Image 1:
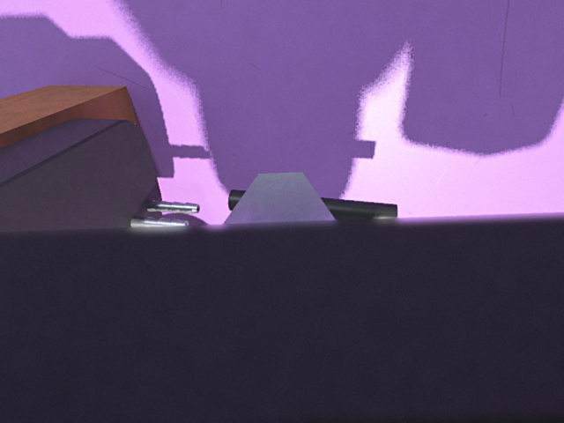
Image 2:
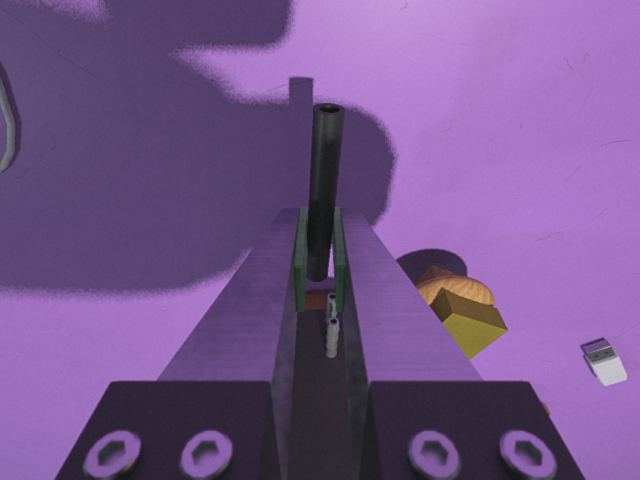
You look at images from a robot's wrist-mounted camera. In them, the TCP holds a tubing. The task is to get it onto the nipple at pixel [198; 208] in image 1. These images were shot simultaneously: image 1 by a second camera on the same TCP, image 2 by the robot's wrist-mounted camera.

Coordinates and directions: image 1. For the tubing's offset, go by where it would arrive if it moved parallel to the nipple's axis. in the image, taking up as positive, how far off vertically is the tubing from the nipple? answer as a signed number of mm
+3.6 mm
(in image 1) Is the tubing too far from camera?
No
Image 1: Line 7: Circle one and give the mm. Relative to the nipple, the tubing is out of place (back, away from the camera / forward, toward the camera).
Forward, toward the camera, 5.1 mm
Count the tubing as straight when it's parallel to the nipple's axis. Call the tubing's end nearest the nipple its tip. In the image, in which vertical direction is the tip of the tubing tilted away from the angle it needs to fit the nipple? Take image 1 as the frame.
Up
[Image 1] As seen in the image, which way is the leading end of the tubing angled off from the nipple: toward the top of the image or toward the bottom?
top
